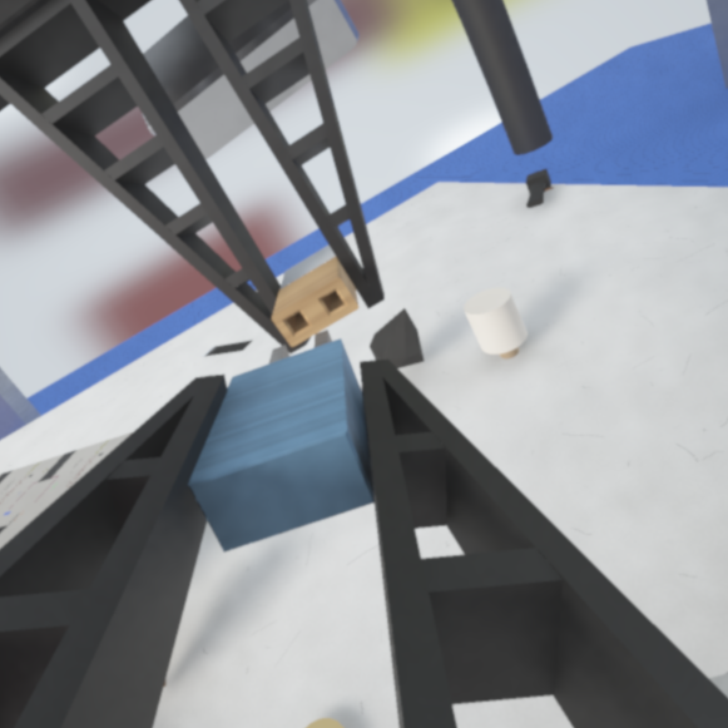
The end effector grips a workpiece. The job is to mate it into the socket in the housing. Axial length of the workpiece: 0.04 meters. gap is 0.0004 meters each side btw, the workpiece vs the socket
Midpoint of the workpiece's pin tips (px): (302, 345)
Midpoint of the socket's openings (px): (315, 312)
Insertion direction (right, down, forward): [-0.03, -0.32, 0.95]
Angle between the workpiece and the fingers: 4°
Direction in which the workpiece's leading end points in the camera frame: [-0.03, -0.27, 0.96]
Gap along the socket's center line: 0.8 cm
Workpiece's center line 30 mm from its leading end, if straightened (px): (290, 451)
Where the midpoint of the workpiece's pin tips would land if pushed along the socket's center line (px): (304, 327)
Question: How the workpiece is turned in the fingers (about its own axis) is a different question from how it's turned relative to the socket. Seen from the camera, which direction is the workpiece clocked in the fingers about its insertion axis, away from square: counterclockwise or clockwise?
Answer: counterclockwise
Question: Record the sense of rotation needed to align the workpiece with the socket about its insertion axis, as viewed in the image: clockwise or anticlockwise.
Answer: anticlockwise
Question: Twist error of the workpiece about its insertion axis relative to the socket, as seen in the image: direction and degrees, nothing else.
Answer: clockwise 12°
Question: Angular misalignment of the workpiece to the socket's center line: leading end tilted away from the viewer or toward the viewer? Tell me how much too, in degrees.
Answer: Away, 3°
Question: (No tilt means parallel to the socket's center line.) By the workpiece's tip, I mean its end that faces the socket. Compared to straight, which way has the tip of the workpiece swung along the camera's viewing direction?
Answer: Away from the camera
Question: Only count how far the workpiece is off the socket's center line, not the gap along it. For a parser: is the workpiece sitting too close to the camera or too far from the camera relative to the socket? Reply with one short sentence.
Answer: It is too far from the camera.
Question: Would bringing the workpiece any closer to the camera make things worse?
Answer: No
